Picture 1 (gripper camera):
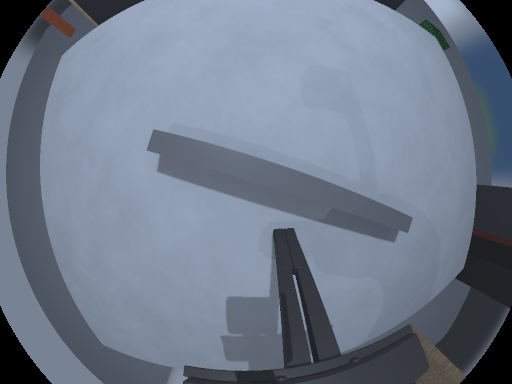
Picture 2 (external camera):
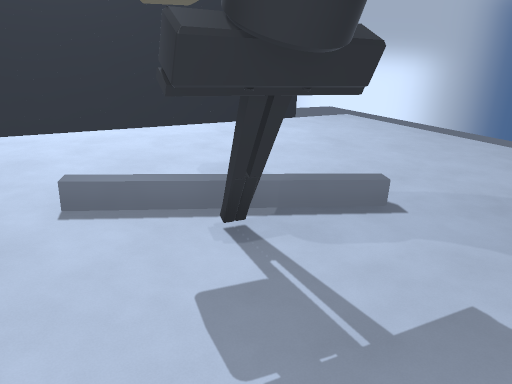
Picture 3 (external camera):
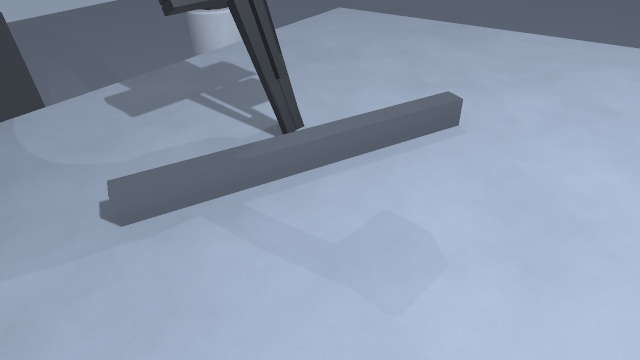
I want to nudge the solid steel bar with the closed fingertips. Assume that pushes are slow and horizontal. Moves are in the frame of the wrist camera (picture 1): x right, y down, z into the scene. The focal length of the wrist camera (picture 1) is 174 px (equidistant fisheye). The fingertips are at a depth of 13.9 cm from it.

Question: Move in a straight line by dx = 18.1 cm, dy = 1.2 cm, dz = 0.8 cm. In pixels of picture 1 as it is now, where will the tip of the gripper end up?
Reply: (418, 227)

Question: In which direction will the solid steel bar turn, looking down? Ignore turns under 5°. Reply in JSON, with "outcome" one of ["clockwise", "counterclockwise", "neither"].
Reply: {"outcome": "neither"}

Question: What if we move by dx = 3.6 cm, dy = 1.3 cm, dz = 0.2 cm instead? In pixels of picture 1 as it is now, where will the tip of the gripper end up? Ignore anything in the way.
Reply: (322, 244)

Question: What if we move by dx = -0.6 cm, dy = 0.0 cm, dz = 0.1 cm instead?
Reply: (275, 231)

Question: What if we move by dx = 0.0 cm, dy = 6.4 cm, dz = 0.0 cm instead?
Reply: (280, 297)

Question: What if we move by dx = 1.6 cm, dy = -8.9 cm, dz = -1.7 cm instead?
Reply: (305, 118)

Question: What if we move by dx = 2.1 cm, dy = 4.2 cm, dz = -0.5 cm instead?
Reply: (306, 278)
